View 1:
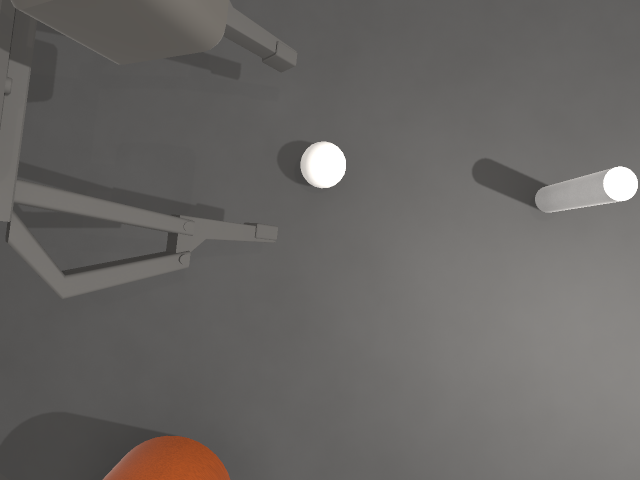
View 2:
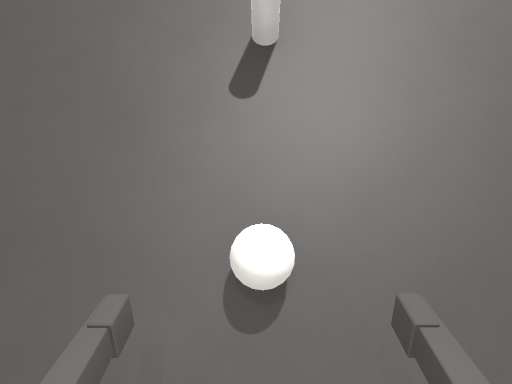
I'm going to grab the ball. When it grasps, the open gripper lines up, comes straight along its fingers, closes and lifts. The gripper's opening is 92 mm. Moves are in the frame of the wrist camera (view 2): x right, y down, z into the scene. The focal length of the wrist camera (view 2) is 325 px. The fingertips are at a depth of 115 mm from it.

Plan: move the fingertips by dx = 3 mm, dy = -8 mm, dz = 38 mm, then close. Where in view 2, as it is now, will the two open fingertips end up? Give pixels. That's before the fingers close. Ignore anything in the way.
(169, 263) and (365, 262)

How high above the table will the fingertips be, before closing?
14 mm

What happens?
It's held firmly, and lifts cleanly.

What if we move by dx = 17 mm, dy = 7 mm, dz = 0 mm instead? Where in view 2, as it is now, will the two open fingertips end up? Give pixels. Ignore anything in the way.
(181, 328) and (442, 328)

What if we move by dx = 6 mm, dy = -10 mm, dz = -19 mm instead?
(128, 300) and (439, 299)

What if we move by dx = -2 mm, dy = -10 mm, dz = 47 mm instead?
(165, 255) and (349, 254)

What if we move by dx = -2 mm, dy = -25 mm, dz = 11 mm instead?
(138, 235) and (376, 234)

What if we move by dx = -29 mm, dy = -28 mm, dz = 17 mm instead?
(77, 226) and (303, 225)
